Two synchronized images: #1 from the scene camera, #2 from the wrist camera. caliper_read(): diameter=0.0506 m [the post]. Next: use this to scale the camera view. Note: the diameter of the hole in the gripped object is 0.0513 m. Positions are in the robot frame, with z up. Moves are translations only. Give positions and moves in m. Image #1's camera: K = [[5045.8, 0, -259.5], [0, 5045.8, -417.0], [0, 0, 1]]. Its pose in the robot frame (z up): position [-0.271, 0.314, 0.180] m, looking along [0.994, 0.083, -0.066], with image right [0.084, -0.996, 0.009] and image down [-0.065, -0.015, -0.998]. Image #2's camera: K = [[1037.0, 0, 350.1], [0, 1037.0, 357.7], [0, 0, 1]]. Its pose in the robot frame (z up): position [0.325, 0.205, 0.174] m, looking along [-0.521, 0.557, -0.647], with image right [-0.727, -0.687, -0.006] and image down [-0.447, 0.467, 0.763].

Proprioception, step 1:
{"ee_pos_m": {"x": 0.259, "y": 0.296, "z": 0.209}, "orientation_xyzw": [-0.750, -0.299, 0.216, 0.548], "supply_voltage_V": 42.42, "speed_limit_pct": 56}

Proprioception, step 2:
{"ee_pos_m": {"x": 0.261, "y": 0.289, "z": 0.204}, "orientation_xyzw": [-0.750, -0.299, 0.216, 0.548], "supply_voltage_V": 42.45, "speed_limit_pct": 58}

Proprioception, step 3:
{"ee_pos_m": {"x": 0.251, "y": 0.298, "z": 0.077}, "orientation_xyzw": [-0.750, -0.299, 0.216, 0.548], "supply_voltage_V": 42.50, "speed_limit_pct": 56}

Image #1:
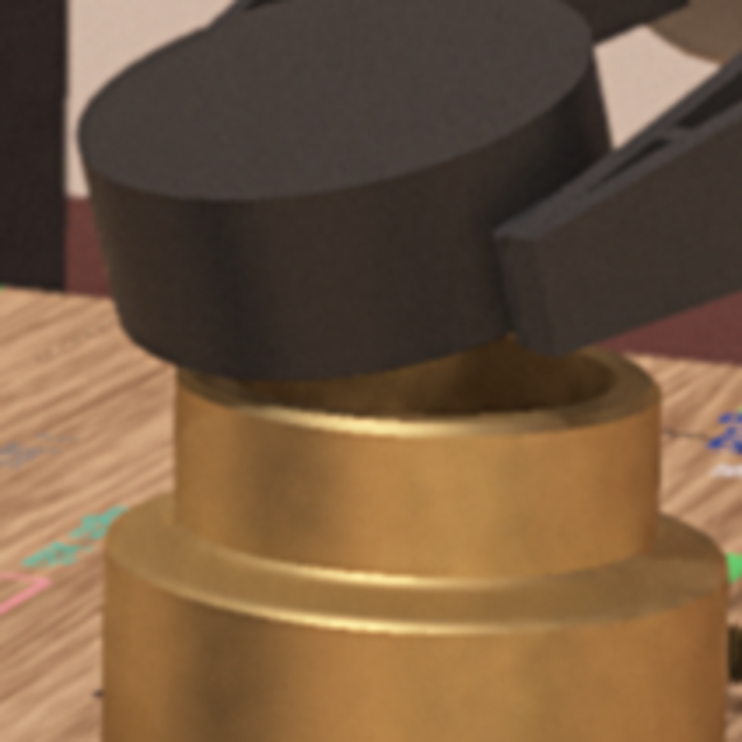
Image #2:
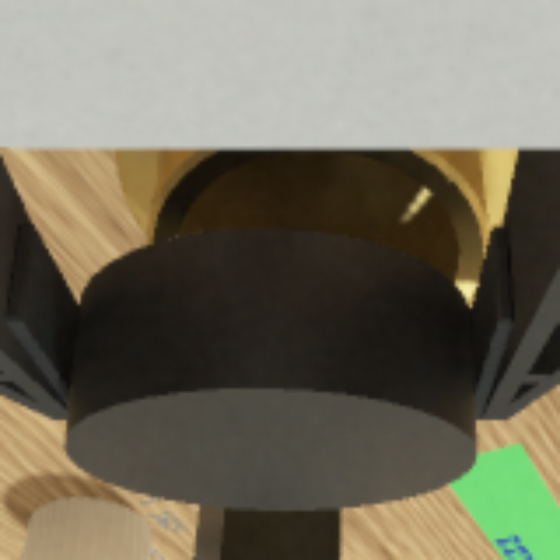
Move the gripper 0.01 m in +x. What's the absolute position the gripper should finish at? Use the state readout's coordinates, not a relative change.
{"x": 0.261, "y": 0.298, "z": 0.077}
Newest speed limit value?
56%
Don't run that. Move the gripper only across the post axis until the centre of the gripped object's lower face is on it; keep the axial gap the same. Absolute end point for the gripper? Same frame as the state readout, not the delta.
{"x": 0.248, "y": 0.293, "z": 0.077}
